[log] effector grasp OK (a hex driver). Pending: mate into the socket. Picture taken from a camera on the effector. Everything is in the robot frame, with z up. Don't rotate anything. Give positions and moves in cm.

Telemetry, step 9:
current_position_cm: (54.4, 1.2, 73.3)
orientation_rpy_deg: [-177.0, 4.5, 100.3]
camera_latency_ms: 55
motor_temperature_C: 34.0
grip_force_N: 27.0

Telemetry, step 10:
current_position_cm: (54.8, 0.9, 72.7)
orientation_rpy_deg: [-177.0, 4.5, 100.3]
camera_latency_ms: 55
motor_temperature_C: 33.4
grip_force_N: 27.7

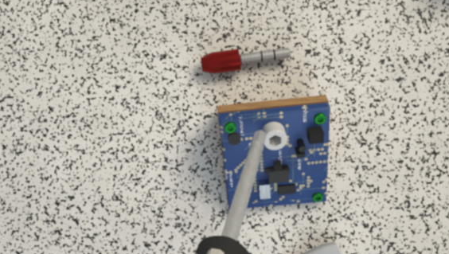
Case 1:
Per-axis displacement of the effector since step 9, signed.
(0.4, -0.3, -0.6)
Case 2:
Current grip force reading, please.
27.7 N
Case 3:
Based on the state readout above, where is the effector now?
(54.8, 0.9, 72.7)
